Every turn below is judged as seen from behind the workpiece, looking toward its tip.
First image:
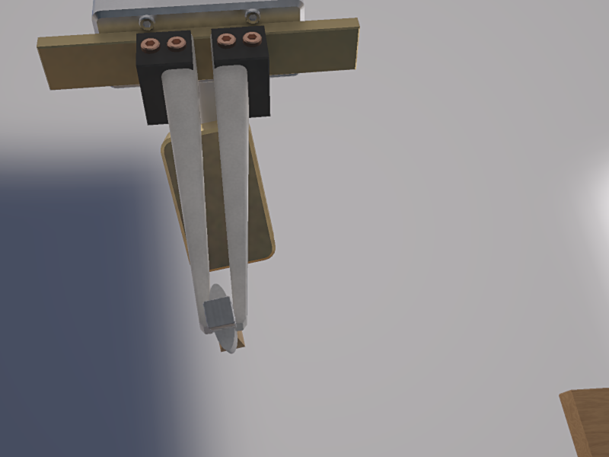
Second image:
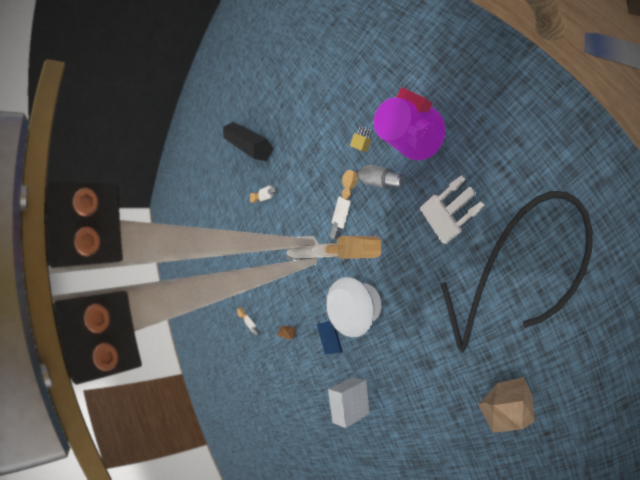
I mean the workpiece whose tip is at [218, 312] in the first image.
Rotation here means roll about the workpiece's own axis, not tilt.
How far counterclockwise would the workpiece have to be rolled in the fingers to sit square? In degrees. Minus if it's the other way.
7
